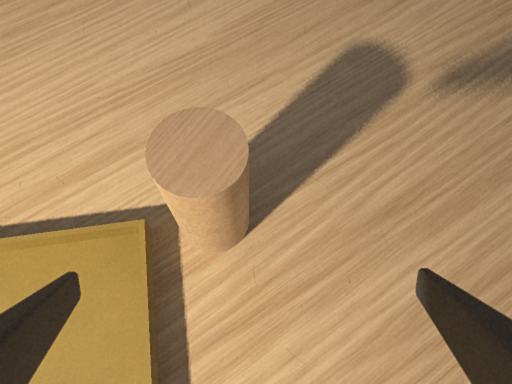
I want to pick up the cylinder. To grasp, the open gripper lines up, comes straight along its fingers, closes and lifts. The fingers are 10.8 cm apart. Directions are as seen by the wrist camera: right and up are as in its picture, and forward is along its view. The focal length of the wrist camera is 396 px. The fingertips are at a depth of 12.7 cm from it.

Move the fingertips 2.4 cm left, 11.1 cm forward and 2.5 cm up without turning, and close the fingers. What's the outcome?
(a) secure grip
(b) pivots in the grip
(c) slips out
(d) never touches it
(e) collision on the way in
a
